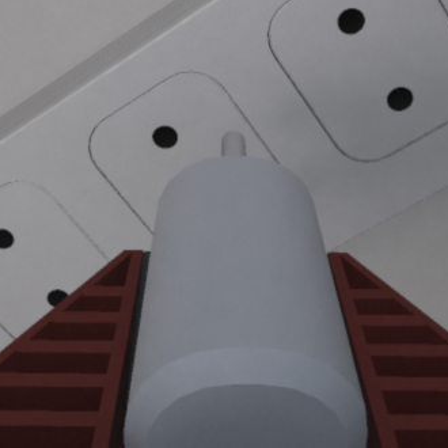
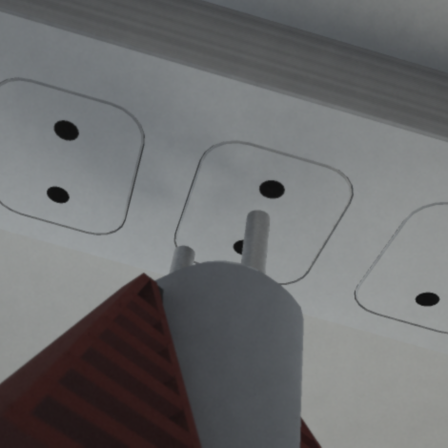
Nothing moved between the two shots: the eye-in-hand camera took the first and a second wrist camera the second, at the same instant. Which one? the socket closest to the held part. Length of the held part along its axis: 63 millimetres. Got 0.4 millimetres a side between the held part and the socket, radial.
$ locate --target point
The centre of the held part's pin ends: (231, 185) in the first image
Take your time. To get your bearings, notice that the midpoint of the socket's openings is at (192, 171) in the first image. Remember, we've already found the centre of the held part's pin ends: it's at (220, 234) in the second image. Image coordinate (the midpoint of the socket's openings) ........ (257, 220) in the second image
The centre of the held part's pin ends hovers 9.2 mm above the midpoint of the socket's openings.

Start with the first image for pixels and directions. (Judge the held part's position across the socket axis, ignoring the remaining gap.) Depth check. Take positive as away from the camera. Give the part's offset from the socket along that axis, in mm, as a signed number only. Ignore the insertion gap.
-2.3
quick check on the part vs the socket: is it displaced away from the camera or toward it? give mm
toward the camera, 2.3 mm
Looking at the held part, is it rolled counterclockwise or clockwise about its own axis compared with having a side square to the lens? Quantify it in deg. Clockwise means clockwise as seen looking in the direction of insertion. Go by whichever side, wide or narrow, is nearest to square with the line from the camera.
Clockwise, 3°
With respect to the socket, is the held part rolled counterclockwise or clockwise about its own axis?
Clockwise
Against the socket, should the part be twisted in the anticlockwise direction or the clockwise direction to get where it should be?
anticlockwise
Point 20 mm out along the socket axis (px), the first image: (188, 227)
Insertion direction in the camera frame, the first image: [0.00, -0.37, 0.93]
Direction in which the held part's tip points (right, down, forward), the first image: [0.00, -0.37, 0.93]
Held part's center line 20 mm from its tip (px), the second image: (206, 318)
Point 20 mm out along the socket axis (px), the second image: (249, 296)
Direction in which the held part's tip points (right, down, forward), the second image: [0.16, -0.66, 0.73]
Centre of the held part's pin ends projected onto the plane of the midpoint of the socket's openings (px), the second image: (225, 202)
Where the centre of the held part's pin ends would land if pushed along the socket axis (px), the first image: (230, 162)
